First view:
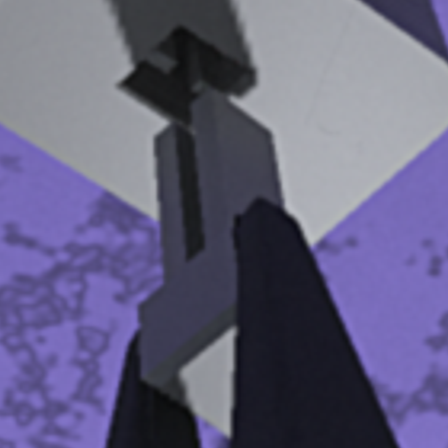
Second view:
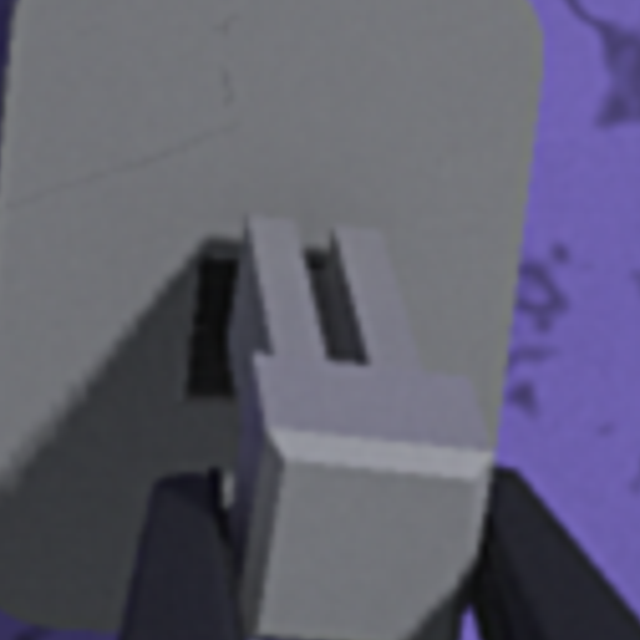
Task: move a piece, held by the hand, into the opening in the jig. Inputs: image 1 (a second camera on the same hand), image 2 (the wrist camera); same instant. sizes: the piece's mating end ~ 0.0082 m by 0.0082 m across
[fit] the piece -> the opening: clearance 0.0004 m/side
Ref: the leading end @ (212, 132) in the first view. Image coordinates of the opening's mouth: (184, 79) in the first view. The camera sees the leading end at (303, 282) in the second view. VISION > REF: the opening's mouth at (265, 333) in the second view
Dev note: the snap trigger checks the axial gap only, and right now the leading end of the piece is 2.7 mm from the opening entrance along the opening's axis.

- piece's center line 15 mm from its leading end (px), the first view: (226, 246)
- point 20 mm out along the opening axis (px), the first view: (205, 235)
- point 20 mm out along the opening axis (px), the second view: (302, 494)
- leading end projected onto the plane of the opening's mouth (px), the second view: (298, 264)
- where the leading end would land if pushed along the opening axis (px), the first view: (209, 112)

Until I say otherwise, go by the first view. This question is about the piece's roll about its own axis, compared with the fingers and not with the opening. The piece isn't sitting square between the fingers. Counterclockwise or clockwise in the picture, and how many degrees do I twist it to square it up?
Counterclockwise, 8°

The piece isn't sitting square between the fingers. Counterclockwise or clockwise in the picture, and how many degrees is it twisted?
Clockwise, 8°

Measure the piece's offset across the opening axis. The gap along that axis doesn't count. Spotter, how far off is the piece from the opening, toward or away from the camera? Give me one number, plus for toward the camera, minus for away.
-5 mm

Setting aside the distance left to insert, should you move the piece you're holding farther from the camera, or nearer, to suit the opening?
Nearer

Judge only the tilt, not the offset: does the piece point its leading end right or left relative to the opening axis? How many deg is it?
1° right

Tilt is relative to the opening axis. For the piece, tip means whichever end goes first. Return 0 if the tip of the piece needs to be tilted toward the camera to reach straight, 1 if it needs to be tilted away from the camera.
0

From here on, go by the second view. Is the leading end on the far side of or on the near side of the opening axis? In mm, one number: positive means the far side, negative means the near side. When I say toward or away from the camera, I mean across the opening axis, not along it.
-4

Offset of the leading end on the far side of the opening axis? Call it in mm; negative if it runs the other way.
-4
